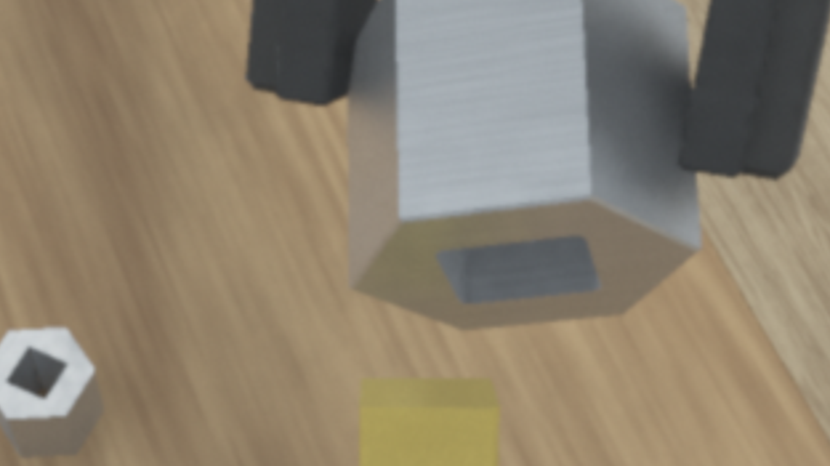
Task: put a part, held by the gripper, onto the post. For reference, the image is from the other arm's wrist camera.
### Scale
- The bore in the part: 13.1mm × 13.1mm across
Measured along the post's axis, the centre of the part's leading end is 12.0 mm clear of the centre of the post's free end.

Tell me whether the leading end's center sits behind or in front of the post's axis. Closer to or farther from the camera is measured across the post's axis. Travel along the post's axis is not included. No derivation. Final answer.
In front
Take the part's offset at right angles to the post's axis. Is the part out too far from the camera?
No
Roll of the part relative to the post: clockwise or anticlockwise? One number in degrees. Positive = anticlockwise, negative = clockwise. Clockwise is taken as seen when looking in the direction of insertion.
-14
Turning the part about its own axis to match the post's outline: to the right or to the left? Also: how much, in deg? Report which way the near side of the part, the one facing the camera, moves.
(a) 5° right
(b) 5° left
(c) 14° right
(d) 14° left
c
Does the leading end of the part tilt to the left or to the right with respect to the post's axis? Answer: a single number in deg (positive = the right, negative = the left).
3
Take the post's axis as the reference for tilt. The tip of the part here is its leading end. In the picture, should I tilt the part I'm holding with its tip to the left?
Yes
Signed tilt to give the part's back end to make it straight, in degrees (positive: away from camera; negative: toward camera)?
-31°
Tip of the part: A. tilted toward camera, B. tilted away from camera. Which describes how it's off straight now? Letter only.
A
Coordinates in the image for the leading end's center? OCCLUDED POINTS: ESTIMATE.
(520, 271)
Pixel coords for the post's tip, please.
(427, 392)
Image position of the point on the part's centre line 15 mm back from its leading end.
(514, 119)
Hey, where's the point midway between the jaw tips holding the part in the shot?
(512, 126)
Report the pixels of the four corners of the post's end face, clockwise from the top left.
(360, 377), (490, 377), (500, 408), (359, 407)
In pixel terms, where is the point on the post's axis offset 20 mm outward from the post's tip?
(430, 176)
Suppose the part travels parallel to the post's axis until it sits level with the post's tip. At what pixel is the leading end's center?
(516, 401)
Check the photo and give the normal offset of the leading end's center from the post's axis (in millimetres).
9
